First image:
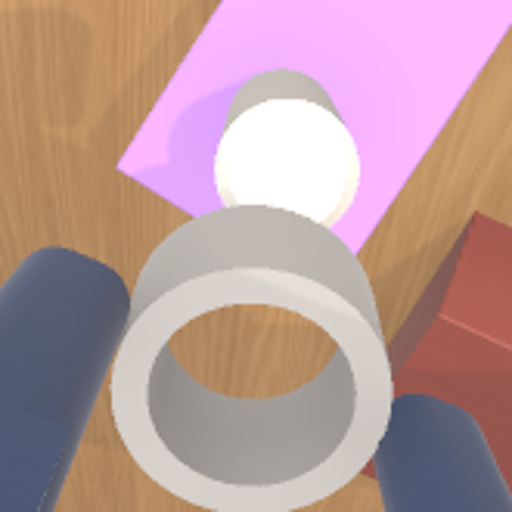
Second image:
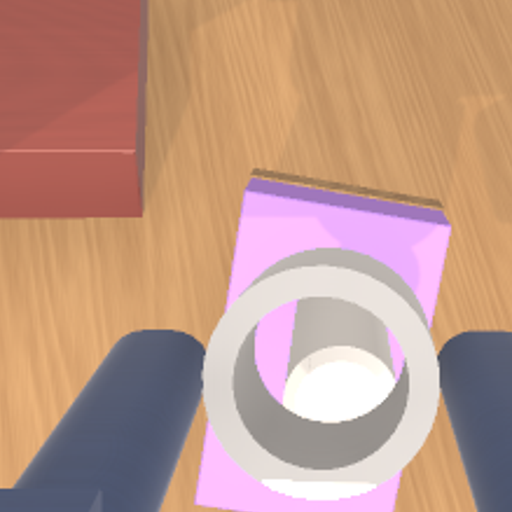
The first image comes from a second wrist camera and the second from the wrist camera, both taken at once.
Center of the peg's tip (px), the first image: x=287, y=173
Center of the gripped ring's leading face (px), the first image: x=253, y=320
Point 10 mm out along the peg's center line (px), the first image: x=289, y=187
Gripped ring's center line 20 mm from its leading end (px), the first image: x=251, y=397
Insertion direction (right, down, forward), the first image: [-0.02, -0.19, 0.98]
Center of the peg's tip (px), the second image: x=341, y=405
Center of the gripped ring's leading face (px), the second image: x=329, y=348
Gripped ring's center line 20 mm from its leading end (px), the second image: x=320, y=383
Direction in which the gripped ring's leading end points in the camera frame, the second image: [0.03, -0.08, 1.00]
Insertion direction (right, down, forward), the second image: [-0.02, -0.19, 0.98]
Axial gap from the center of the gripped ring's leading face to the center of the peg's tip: 16.6 mm
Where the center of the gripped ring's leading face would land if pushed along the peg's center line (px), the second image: x=330, y=315
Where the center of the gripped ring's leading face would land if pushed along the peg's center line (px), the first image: x=254, y=283
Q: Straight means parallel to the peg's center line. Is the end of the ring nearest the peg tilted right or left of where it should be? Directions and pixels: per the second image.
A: right
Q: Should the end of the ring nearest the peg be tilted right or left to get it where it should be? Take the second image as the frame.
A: left
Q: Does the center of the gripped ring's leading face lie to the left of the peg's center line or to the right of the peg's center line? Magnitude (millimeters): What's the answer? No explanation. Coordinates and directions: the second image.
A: Left, 1.8 mm
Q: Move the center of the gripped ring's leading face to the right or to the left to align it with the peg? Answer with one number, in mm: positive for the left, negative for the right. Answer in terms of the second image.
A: -1.8
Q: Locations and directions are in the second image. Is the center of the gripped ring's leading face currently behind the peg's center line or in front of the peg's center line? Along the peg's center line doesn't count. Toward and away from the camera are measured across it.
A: In front
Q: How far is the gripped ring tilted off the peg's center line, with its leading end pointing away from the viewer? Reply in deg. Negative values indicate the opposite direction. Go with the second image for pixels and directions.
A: +6
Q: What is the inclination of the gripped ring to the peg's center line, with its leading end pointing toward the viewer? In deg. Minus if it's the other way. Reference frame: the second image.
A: -6
